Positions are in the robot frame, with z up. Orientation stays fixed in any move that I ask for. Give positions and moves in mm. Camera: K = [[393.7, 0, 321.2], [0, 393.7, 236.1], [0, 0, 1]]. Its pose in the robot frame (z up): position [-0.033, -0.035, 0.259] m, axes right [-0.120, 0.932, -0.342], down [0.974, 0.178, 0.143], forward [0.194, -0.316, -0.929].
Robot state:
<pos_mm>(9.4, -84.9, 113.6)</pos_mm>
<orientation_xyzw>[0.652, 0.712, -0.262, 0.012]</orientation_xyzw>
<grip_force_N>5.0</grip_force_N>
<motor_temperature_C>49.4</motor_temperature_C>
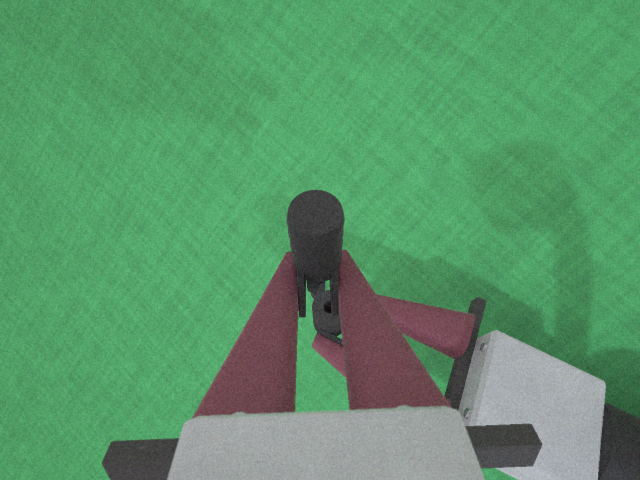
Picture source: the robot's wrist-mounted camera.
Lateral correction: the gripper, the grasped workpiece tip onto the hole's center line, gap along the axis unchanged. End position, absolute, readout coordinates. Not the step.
(6.4, -80.4, 109.8)
